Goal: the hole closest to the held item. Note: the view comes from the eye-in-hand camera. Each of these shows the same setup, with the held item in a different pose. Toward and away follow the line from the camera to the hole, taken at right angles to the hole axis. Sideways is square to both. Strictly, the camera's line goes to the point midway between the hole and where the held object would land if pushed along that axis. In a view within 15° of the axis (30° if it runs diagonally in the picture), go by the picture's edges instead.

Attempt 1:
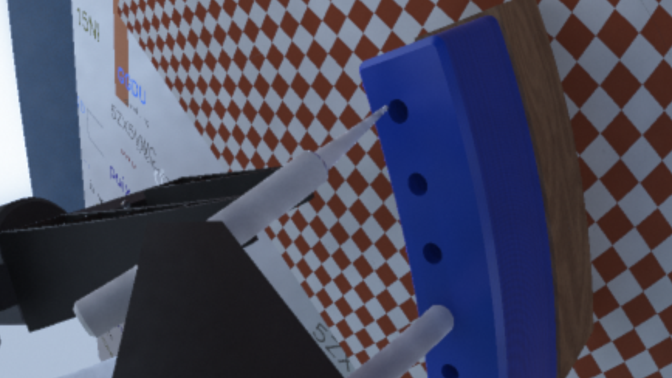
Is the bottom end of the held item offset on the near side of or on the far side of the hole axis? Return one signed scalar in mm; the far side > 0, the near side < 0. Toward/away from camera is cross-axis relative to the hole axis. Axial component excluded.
2

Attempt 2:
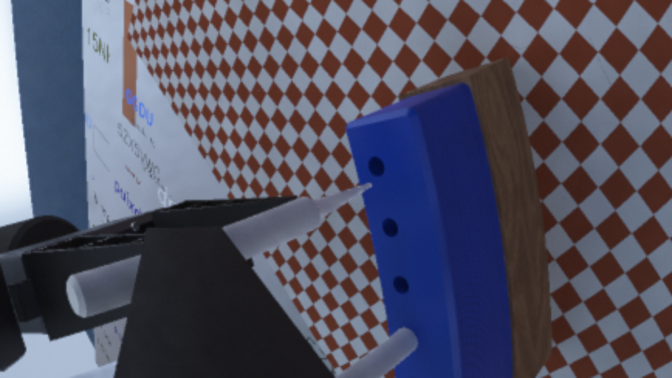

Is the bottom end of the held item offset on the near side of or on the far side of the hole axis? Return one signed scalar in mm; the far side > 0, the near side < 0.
-3
